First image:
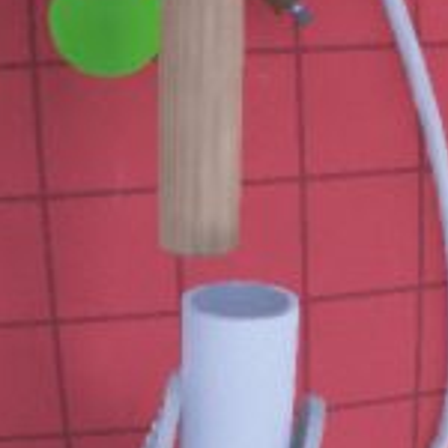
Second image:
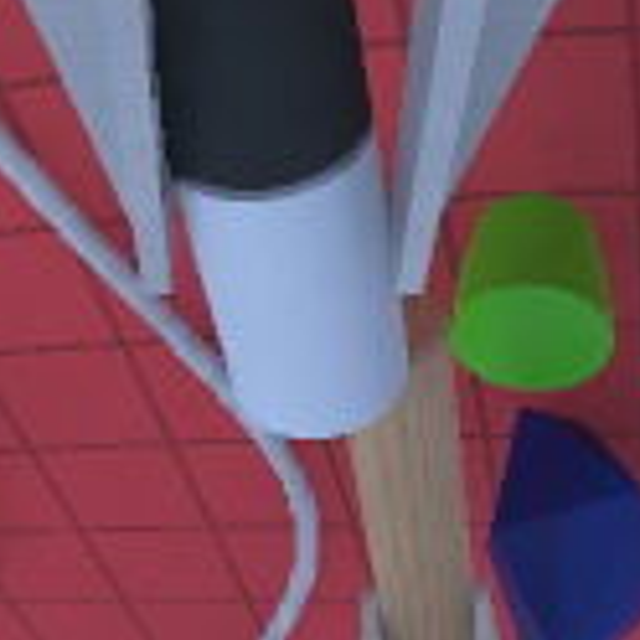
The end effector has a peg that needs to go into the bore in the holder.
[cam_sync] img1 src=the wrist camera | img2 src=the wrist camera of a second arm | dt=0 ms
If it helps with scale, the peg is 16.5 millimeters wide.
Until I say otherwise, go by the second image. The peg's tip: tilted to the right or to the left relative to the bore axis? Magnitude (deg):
0 deg

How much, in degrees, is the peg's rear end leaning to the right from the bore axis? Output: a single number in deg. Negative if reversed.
0

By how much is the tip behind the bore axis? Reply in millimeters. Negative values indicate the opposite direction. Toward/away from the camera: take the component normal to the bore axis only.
12.6

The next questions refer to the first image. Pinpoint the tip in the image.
(198, 248)

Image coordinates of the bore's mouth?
(240, 300)

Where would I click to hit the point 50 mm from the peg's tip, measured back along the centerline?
(201, 1)

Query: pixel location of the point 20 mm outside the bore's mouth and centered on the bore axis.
(243, 198)

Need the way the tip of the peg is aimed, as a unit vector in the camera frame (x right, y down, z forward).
[-0.01, 0.99, 0.15]

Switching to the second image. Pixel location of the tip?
(386, 320)

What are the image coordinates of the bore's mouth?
(320, 370)

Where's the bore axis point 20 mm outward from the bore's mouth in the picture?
(340, 466)

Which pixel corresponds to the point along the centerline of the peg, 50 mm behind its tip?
(417, 531)

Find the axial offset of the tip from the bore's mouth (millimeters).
6.2 mm

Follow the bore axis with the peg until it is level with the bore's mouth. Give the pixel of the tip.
(381, 288)

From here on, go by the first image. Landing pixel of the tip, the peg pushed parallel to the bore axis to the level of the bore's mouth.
(197, 277)
